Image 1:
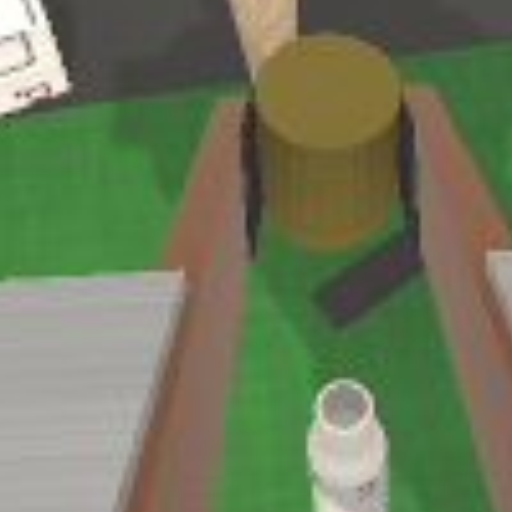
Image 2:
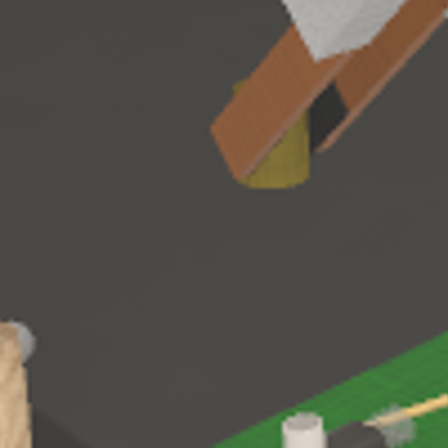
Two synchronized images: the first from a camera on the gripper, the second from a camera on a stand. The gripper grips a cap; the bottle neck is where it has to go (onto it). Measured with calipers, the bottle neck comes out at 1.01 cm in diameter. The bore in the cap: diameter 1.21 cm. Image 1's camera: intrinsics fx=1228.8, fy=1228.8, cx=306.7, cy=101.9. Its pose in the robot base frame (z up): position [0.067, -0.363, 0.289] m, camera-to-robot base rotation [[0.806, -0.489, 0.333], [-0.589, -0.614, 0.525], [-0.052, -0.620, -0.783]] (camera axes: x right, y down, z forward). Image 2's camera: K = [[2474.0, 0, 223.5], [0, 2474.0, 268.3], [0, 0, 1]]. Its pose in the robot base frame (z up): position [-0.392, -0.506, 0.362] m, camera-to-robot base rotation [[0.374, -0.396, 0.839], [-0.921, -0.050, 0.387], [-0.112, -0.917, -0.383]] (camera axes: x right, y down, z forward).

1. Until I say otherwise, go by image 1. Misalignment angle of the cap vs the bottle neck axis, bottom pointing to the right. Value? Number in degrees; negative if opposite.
-3
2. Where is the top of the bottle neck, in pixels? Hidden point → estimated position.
[344, 406]
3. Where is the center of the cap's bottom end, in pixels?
[326, 193]
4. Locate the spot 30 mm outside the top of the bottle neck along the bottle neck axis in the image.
[338, 324]
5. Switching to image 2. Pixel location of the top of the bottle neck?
[302, 422]
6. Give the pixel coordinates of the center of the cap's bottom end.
[273, 175]
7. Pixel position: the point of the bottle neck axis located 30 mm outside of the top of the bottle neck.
[290, 313]
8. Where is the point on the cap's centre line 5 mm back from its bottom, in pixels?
[272, 156]
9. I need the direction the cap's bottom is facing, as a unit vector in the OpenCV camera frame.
[0.06, 0.92, 0.38]
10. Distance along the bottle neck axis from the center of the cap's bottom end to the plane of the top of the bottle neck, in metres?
0.0663 m
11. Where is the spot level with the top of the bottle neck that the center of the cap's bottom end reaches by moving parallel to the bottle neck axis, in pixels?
[301, 423]
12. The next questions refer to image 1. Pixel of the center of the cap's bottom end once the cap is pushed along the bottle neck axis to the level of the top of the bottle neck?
[341, 407]
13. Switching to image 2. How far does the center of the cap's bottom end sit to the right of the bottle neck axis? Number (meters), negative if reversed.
-0.0003
